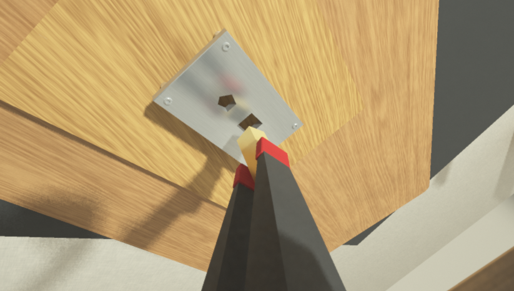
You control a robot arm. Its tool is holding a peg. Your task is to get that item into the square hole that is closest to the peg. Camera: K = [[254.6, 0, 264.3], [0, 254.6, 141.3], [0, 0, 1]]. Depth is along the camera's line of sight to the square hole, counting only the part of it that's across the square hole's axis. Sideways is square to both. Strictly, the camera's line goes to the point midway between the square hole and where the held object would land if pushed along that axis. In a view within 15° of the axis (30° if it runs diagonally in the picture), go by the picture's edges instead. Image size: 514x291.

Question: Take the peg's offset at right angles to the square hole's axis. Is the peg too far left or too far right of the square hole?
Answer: left

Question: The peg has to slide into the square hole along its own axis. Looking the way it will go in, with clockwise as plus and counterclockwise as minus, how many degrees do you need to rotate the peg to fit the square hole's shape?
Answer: +15°

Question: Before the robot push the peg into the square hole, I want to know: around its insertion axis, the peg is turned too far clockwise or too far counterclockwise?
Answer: Too far counterclockwise

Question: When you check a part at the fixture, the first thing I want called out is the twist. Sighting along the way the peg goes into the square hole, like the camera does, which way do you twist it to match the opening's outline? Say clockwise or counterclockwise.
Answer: clockwise

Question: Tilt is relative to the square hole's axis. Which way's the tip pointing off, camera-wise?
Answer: Toward the camera.

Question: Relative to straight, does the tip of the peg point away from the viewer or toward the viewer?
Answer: toward

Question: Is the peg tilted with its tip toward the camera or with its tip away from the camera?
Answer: It's tilted 7° with its tip toward the camera.

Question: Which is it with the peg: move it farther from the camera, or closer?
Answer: Move it farther from the camera, 2.6 mm.

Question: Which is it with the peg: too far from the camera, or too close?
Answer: Too close to the camera, 2.6 mm.

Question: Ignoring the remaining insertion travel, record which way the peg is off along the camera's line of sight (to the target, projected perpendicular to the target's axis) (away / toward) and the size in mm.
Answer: Toward, 2.6 mm
